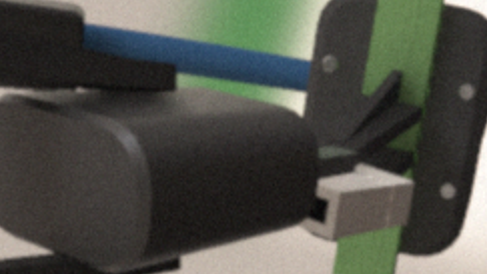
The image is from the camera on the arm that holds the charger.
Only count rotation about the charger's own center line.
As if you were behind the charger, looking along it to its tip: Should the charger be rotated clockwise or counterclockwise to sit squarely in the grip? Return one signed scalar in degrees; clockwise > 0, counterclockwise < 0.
-12
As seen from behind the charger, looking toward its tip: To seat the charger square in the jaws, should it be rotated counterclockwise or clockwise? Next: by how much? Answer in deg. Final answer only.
counterclockwise, 12°
